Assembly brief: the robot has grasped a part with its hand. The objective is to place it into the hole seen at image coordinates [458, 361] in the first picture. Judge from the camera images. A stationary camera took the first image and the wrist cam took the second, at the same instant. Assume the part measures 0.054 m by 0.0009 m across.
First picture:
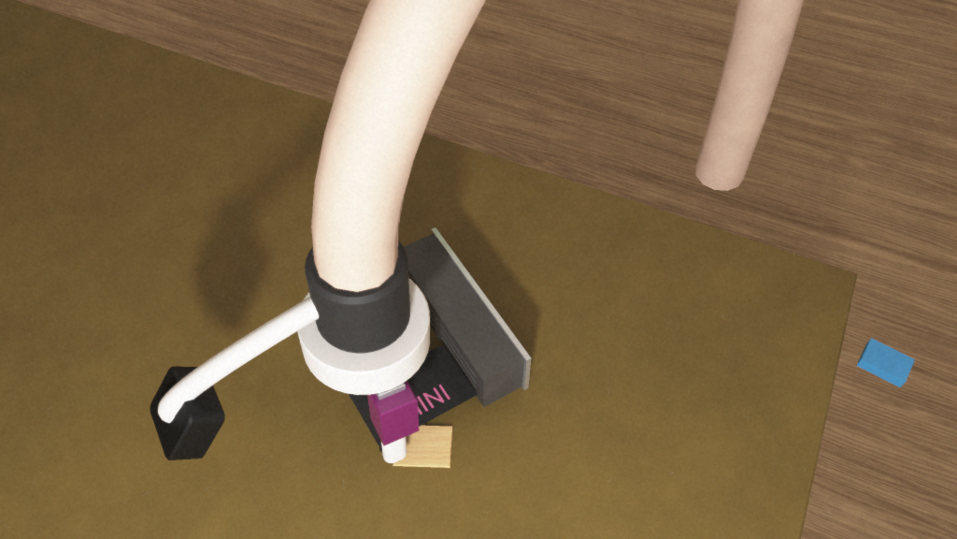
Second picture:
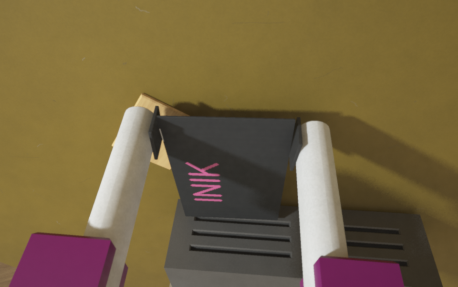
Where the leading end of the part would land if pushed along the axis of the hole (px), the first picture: [462, 367]
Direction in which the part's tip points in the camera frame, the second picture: [0.03, 0.62, 0.78]
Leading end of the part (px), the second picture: [231, 217]
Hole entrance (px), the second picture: [242, 221]
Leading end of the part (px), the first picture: [459, 369]
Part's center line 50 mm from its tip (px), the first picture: [404, 397]
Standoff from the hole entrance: 2.2 mm
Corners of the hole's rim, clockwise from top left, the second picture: [195, 216], [289, 222], [289, 226], [195, 219]
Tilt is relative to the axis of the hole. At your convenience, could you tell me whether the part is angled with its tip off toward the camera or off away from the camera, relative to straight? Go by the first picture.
Away
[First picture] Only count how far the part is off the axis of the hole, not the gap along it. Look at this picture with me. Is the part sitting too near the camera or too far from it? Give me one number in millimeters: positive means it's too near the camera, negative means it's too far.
+2.4 mm
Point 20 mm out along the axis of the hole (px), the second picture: [242, 203]
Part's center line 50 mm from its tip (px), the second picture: [228, 169]
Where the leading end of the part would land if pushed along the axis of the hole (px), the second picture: [231, 219]
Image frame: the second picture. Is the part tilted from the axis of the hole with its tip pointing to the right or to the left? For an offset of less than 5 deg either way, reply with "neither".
neither
